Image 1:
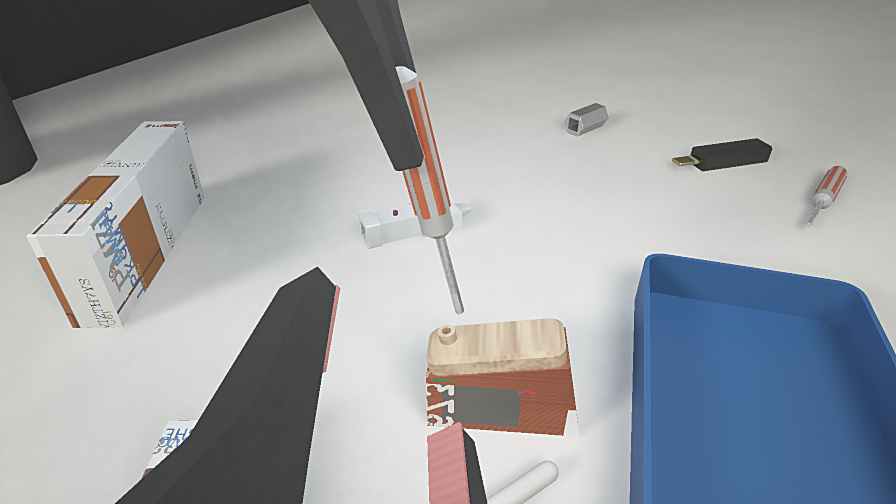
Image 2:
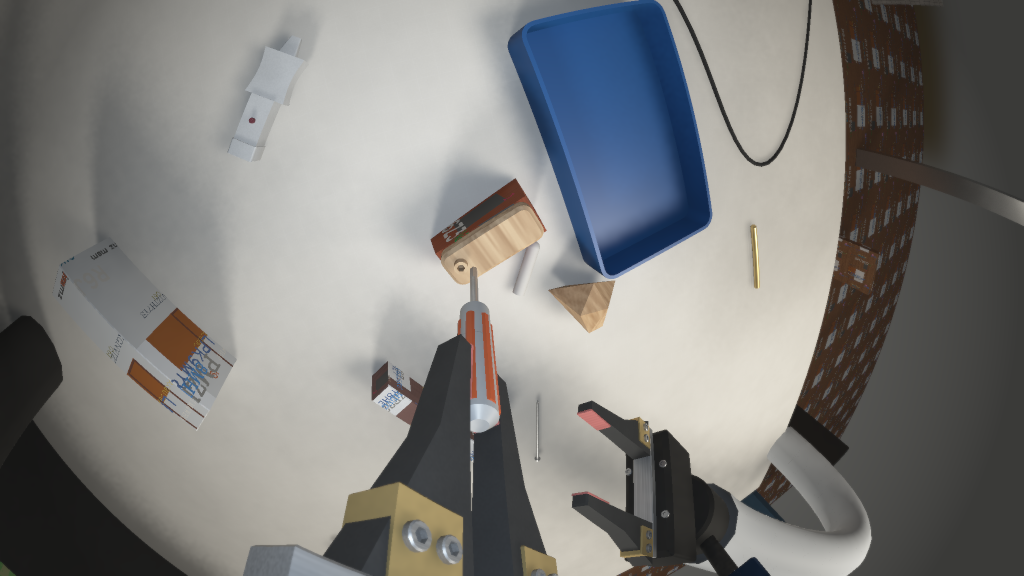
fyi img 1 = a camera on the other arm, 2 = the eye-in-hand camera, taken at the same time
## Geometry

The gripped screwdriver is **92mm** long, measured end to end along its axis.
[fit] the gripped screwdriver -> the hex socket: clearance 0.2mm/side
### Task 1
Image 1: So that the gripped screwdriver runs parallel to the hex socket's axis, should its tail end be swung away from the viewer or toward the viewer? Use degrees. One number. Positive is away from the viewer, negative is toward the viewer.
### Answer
-2

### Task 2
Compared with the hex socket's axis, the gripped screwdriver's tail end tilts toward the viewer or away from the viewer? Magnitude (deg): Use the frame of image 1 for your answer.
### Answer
away, 2°

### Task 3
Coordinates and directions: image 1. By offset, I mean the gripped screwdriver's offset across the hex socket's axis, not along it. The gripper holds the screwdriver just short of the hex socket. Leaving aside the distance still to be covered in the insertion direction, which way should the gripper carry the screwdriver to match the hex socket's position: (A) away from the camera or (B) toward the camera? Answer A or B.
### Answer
A

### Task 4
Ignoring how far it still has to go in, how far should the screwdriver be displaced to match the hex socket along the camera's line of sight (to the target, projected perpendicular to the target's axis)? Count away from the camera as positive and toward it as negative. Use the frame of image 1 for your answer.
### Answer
+1.8 mm

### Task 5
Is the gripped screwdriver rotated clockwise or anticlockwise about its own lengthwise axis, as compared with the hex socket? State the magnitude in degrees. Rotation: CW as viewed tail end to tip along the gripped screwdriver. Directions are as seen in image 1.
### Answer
Hard to tell from this view: somewhere between 49° clockwise and 14° clockwise. A closer look or another angle would help.

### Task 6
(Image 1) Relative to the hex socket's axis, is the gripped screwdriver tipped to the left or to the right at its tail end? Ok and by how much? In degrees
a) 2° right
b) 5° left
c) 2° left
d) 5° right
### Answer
c

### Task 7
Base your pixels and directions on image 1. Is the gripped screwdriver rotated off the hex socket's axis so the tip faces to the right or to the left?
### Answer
right
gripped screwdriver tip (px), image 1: [460, 312]
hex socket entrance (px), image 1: [446, 330]
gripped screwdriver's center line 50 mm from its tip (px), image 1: [428, 195]
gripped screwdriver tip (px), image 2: [473, 269]
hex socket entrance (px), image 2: [461, 268]
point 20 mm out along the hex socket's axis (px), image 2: [461, 288]
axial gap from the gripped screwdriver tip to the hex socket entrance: 9.0 mm
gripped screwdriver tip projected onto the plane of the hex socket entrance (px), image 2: [472, 261]
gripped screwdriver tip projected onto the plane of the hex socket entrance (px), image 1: [464, 329]

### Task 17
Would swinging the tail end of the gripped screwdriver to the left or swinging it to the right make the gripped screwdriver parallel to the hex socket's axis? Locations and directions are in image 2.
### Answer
right
